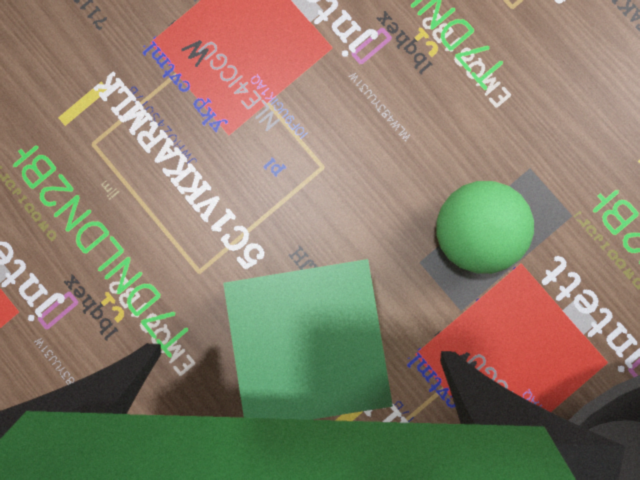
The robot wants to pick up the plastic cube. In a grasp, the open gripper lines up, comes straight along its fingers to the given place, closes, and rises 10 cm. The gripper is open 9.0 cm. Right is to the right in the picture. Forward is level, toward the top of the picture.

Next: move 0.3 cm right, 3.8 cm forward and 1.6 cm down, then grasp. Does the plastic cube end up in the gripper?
No

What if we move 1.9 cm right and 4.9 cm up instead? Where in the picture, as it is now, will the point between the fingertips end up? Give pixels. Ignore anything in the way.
[369, 387]

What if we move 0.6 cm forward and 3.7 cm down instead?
[305, 320]

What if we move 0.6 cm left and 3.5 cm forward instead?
[282, 244]

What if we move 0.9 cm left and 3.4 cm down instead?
[281, 337]

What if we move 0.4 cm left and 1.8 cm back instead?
[285, 407]

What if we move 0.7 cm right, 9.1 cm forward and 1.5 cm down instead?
[322, 89]
